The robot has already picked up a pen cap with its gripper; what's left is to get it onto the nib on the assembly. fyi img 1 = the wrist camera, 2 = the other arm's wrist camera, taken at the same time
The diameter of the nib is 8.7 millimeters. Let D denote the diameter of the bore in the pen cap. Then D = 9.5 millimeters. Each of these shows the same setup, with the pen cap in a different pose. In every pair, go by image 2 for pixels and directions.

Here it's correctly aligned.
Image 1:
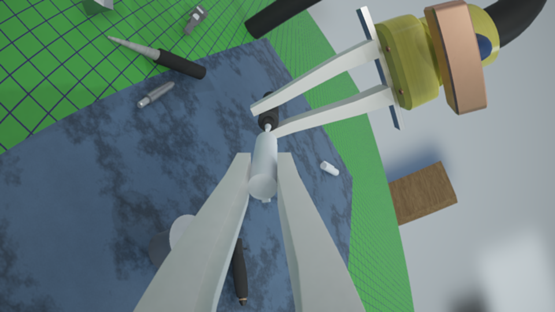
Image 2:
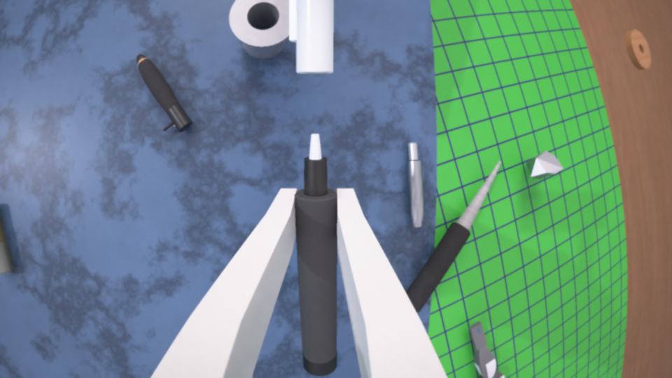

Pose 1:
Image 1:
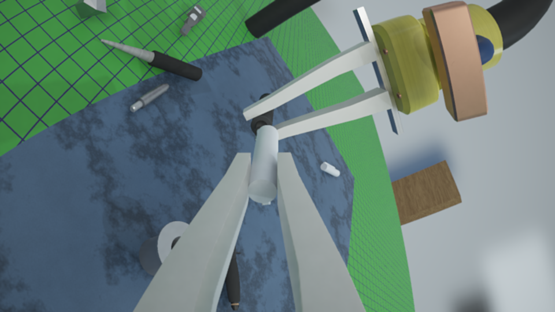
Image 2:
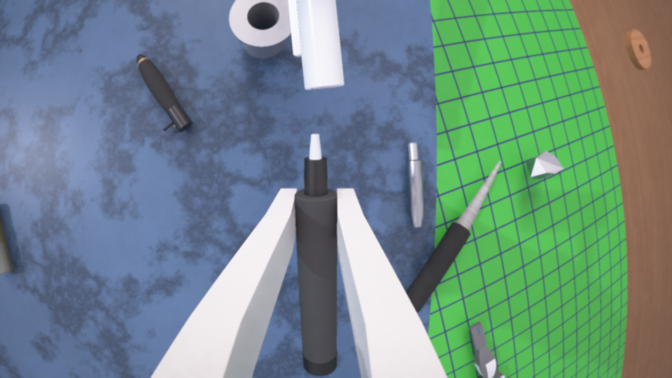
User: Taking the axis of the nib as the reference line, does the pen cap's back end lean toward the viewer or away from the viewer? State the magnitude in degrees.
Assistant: 2.5° away

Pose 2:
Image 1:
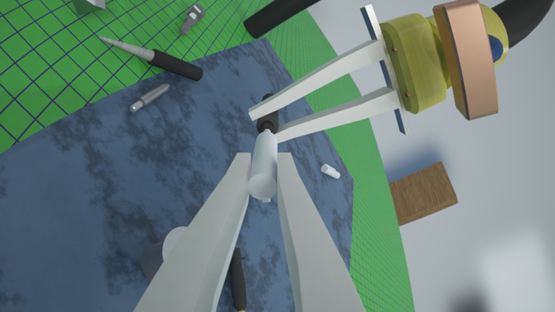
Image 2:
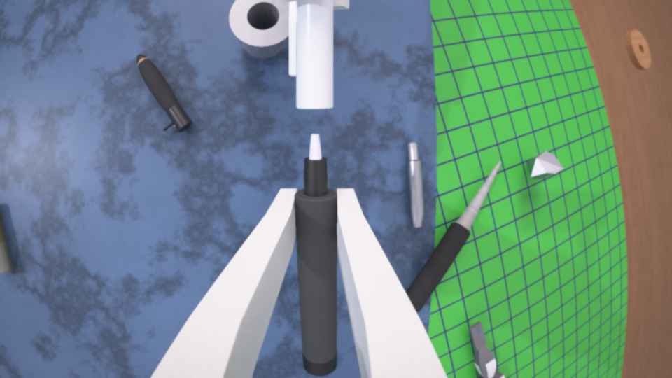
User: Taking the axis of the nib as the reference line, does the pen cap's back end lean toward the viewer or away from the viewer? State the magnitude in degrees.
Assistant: 0.0°
